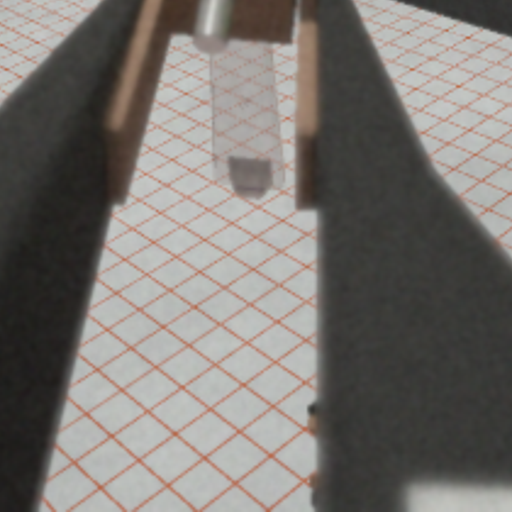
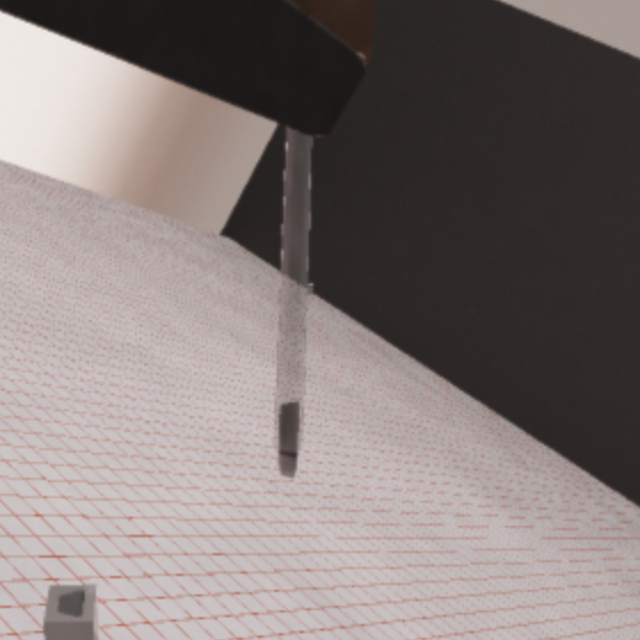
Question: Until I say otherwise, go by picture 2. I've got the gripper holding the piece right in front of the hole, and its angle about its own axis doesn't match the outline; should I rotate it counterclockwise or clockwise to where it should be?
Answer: Rotate it 7° counterclockwise.
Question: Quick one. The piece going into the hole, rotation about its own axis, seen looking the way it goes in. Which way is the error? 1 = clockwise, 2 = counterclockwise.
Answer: 1
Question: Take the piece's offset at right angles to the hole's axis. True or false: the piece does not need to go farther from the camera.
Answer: True
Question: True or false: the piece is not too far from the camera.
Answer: False
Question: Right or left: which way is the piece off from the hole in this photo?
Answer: It's off to the right.
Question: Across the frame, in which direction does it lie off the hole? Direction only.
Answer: right
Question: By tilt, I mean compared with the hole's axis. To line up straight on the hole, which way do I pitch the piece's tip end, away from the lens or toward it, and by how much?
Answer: Toward the lens, 6°
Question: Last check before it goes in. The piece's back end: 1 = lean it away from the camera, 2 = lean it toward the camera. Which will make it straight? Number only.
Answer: 1
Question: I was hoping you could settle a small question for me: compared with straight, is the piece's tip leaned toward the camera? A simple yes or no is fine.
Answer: No
